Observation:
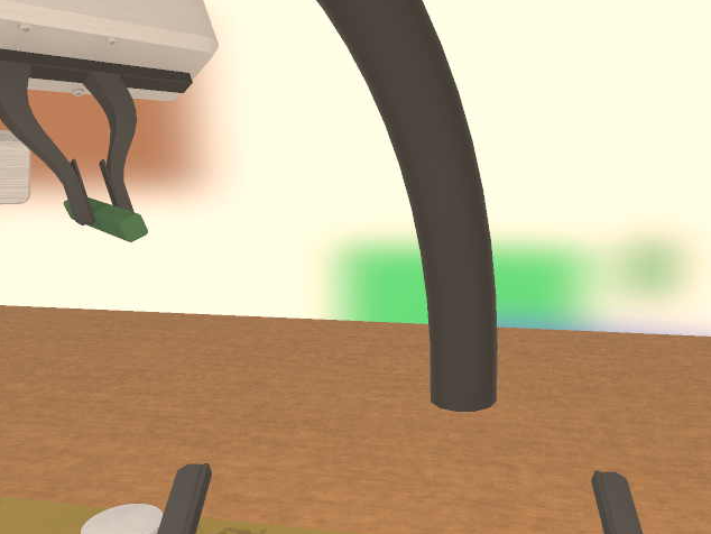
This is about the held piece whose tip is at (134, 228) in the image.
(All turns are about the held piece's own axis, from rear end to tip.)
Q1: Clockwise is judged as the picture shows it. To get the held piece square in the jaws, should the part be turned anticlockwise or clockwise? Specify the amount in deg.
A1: 22° clockwise
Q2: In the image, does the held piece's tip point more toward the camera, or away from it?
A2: Toward
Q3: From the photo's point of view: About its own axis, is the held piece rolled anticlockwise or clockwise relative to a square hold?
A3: Anticlockwise
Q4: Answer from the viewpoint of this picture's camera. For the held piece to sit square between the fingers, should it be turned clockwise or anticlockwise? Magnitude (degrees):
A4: 22° clockwise
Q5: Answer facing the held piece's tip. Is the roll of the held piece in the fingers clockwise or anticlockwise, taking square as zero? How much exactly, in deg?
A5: 22° anticlockwise
